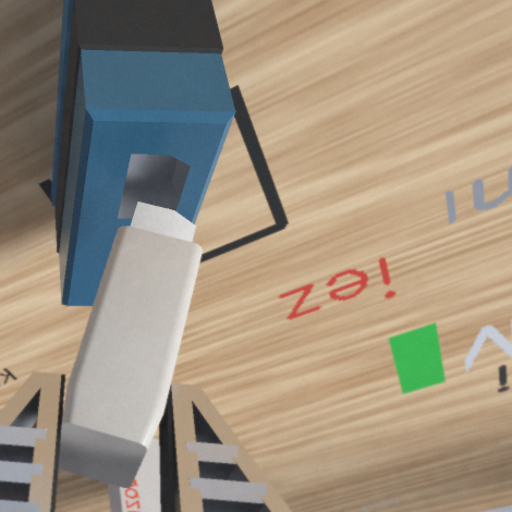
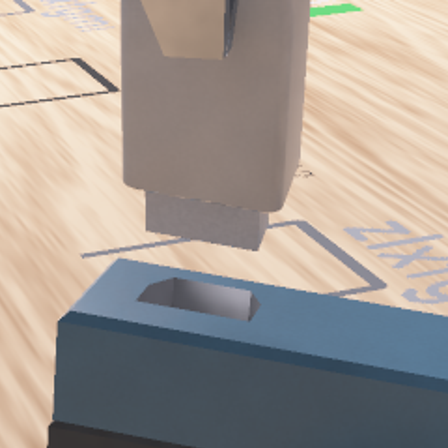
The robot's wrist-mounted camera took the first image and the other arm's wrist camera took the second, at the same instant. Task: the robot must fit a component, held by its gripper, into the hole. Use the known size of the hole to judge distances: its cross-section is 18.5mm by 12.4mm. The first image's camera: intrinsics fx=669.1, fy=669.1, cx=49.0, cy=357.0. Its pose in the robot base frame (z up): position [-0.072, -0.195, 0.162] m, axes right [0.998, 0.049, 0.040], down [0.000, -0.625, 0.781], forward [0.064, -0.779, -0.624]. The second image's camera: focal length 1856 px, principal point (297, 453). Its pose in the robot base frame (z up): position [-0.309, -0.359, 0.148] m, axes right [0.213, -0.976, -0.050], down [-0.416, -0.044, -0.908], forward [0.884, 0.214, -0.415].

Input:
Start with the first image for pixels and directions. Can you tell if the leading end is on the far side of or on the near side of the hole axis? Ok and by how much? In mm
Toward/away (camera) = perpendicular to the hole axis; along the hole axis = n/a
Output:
0 mm
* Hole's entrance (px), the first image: (153, 188)
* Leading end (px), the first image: (160, 238)
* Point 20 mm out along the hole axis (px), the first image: (164, 265)
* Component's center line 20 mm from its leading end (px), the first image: (137, 320)
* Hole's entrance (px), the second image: (202, 297)
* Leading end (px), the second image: (210, 219)
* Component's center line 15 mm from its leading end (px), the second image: (213, 139)
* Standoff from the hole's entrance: 13 mm
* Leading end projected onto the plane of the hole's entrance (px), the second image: (204, 297)
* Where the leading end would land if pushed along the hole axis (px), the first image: (153, 189)
